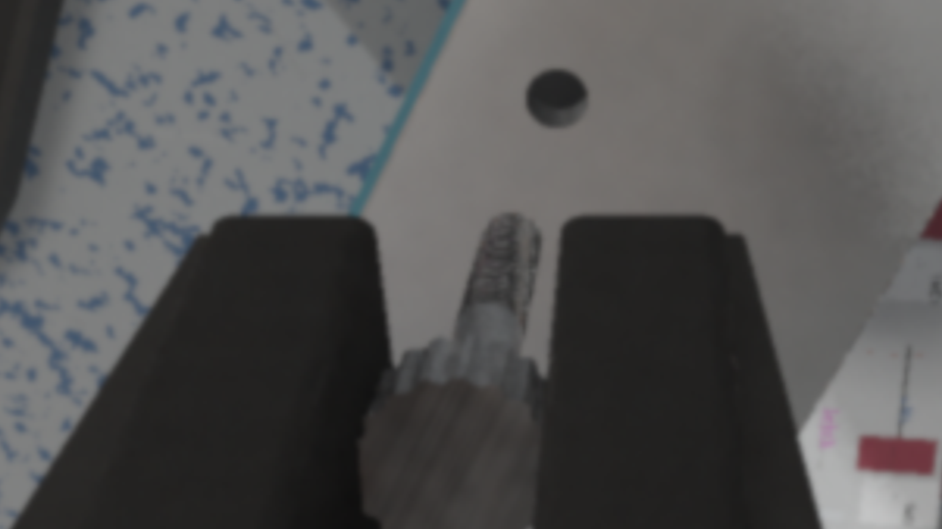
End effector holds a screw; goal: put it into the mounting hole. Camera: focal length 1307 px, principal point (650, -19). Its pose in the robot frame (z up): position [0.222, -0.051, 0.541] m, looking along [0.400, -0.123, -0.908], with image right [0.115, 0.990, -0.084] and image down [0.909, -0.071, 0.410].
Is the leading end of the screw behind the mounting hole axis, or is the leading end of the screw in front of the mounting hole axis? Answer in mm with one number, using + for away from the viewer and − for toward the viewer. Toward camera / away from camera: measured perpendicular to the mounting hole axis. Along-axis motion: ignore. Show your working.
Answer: Leading end at (512, 239), mounting hole at (556, 99)
Gap along the axis ≈ 30.6 mm
Pushed straight in, it lands at (545, 89)
Its miss has a component of 7.2 px toward the viewer
Scale that way ≈ 10.81 px/mm
Offset = 7.2 / 10.81 = 0.7 mm
Final answer: -0.7
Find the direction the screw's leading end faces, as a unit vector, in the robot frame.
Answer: [0.18, -0.10, -0.98]
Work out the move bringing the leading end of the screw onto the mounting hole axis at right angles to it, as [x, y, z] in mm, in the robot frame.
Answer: [1.0, 0.9, 0.1]
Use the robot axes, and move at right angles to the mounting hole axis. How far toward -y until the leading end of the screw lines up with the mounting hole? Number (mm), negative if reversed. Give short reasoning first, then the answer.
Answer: Move to the right ≈ 1.2 mm, along [0.32, 0.95, -0.05]
Move away from the viewer ≈ 0.7 mm, along [0.93, -0.30, 0.20]
y: 1.2 × 0.95 + 0.7 × -0.3 = 0.9 mm
Final answer: -0.9
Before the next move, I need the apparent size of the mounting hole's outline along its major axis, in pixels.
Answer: 64
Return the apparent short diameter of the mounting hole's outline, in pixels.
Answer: 60
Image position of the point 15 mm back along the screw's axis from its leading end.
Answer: (483, 356)
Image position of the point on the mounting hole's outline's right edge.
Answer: (588, 105)
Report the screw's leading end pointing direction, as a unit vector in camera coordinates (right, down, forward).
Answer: [0.00, -0.23, 0.97]
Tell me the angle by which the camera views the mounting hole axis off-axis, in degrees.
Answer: 19
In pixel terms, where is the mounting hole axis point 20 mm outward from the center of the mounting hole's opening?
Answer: (540, 188)
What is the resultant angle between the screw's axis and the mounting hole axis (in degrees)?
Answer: 1
